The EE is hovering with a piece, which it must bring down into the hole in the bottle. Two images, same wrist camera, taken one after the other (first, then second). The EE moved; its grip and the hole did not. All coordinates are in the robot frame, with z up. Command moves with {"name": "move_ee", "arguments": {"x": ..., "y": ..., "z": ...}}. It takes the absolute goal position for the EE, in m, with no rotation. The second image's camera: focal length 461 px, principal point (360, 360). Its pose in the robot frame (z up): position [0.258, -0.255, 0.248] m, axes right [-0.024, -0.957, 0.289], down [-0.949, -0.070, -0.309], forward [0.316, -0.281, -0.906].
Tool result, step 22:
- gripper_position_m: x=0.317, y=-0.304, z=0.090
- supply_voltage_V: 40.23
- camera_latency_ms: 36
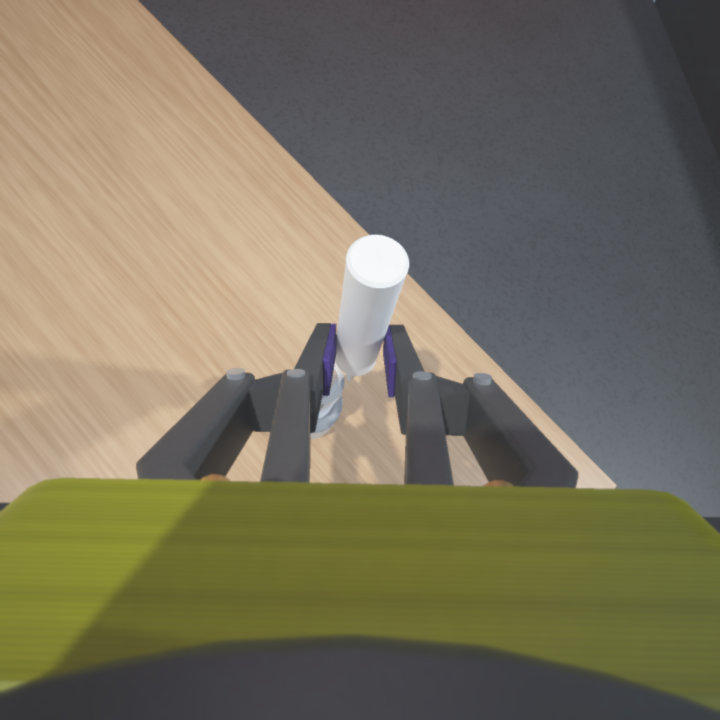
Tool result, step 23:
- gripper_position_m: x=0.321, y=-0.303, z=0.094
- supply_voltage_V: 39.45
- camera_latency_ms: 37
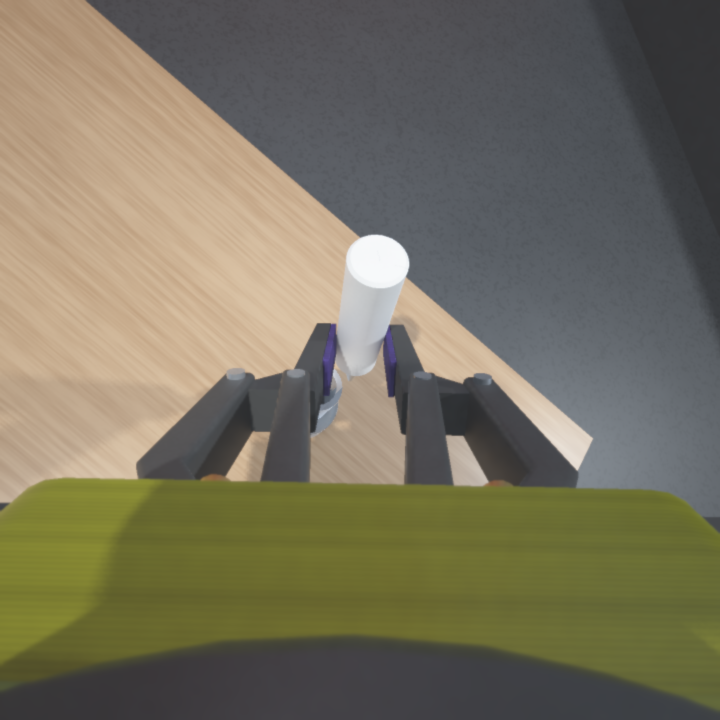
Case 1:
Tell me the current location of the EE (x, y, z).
x=0.321, y=-0.303, z=0.094
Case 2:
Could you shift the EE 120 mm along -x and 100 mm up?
{"name": "move_ee", "arguments": {"x": 0.201, "y": -0.303, "z": 0.194}}
